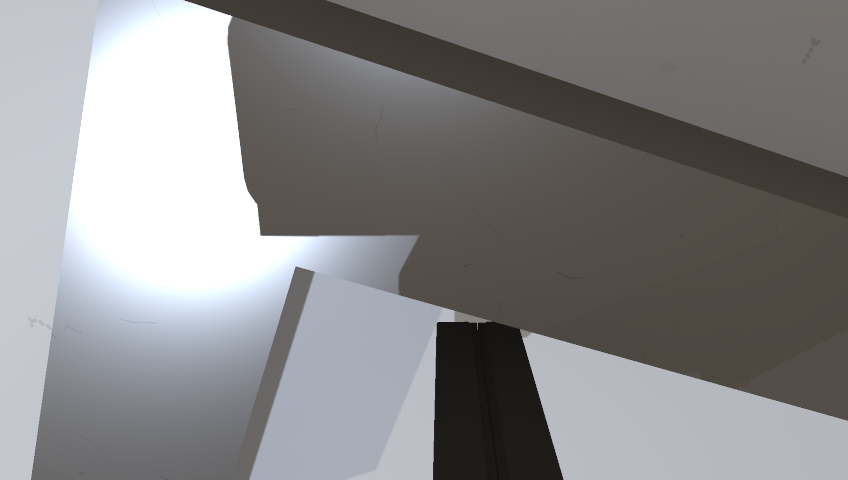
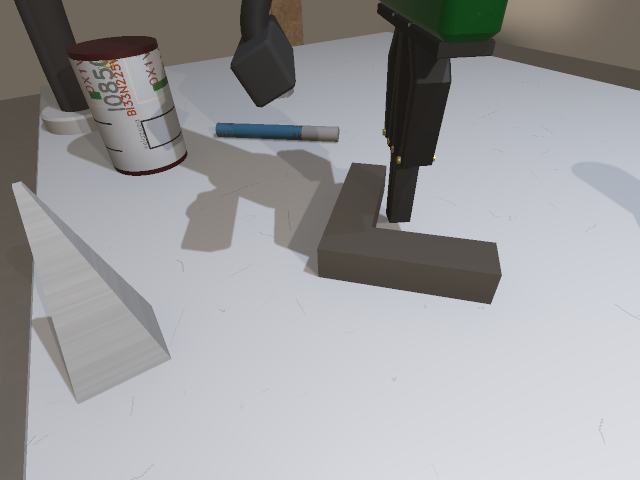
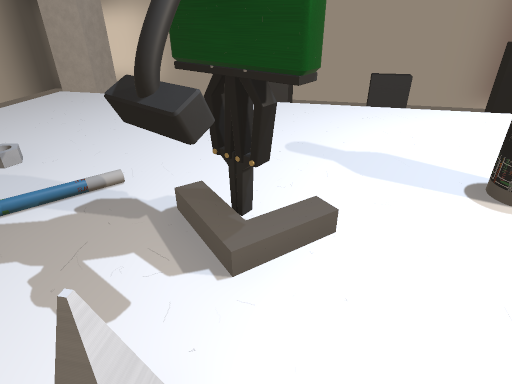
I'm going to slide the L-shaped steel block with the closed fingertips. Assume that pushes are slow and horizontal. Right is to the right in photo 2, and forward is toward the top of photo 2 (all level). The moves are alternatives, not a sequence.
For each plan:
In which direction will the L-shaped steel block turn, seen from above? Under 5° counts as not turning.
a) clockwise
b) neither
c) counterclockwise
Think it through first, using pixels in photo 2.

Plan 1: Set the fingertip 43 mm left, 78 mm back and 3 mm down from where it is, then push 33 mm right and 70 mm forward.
Center of mass: (382, 232)
Path: (346, 299) to (385, 227)
Looking along the push, its line passes 1 mm left of the center of mass.
That leaves almost no lever to turn it.
Answer: b

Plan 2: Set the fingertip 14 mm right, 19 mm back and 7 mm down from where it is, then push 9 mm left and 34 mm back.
Center of mass: (382, 232)
Path: (420, 240) to (417, 272)
Looking along the push, its line passes 27 mm left of the center of mass.
Pushing on the left turns it clockwise.
Answer: a

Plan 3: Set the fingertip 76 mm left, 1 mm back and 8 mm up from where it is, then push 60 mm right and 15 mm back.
Center of mass: (382, 232)
Path: (295, 211) to (379, 221)
Looking along the push, its line passes 1 mm left of the center of mass.
That leaves almost no lever to turn it.
Answer: b

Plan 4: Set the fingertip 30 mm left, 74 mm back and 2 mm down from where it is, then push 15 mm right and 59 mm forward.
Center of mass: (382, 232)
Path: (367, 293) to (380, 232)
Looking along the push, its line passes 2 mm left of the center of mass.
That leaves almost no lever to turn it.
Answer: b

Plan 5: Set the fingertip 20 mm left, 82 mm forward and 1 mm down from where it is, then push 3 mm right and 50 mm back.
Center of mass: (382, 232)
Path: (362, 167) to (370, 196)
The line of the push goes through the center of mass.
That leaves almost no lever to turn it.
Answer: b
